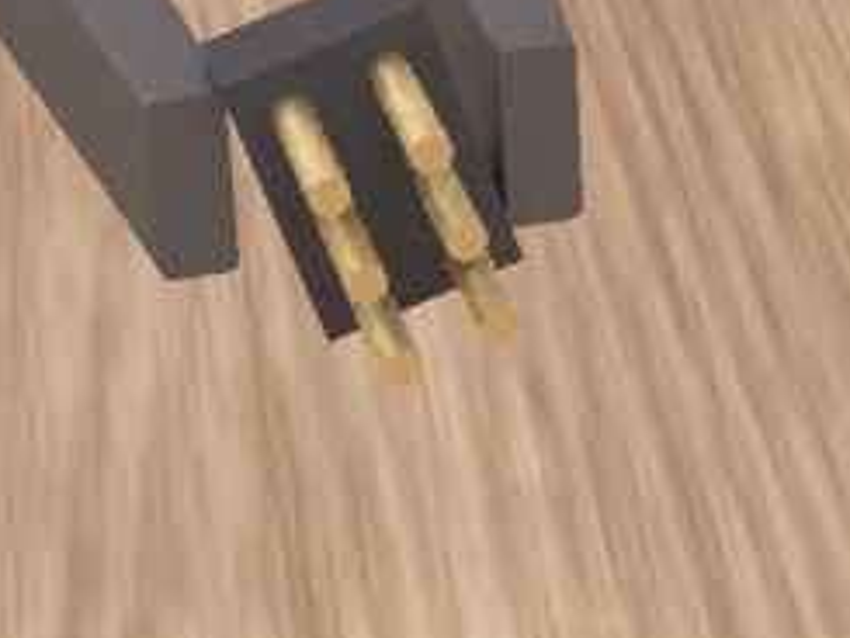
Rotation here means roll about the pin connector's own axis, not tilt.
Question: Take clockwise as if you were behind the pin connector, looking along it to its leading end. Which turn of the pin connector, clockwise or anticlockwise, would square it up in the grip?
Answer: Anticlockwise
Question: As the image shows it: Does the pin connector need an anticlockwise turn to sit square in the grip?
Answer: No
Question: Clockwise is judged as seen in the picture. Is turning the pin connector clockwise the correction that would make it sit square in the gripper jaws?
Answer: Yes
